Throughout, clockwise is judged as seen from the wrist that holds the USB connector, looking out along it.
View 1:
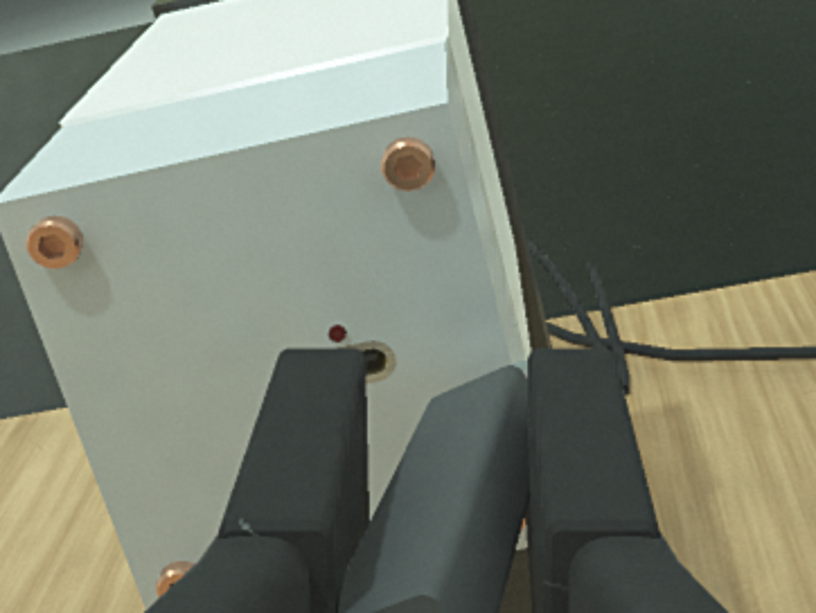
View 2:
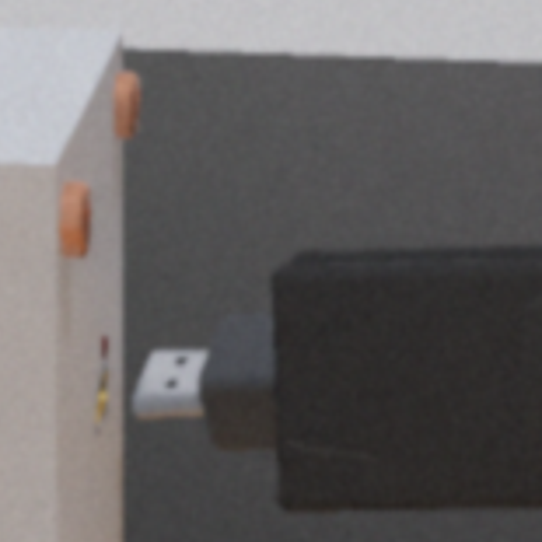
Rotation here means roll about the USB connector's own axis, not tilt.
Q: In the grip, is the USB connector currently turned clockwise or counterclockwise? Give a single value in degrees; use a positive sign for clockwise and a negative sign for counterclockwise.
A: -29.9
